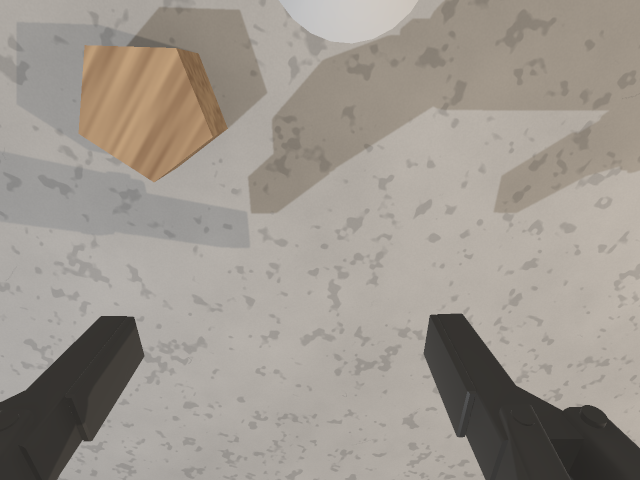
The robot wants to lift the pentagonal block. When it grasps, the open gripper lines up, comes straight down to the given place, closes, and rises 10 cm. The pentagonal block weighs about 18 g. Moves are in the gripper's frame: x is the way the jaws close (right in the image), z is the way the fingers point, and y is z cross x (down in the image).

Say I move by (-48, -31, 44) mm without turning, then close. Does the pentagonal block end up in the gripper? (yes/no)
no
